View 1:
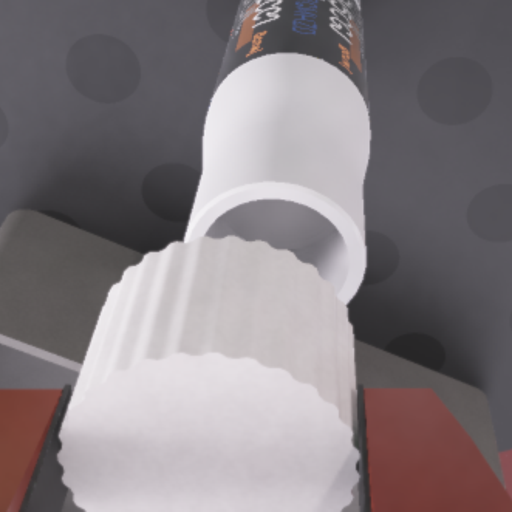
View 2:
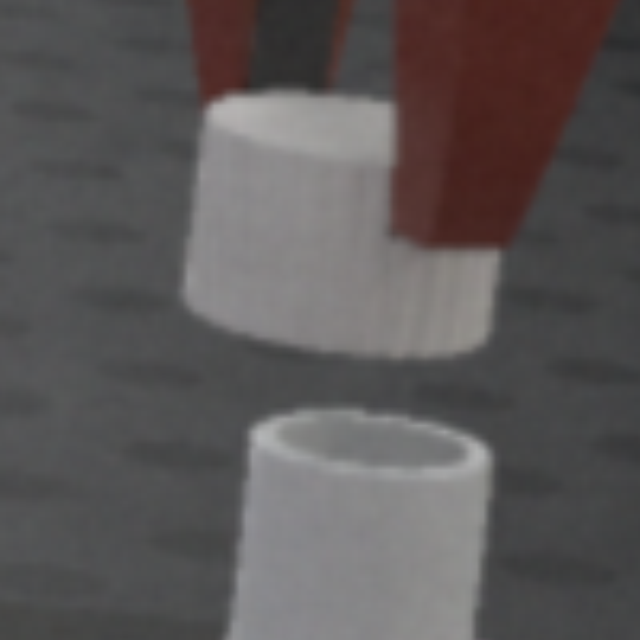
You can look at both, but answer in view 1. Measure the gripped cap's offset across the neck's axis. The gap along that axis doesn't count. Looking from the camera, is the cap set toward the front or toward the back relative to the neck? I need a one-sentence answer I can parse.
It is set toward the back.
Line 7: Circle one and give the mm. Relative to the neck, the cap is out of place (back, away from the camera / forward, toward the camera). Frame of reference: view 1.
Back, away from the camera, 4 mm
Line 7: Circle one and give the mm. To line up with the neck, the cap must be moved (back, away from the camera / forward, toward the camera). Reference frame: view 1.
Forward, toward the camera, 4 mm
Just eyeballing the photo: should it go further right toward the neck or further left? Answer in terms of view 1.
It should go further right.
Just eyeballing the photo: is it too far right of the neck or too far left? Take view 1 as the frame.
It's too far left.
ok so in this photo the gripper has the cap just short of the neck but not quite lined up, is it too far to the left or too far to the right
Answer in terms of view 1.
too far to the left
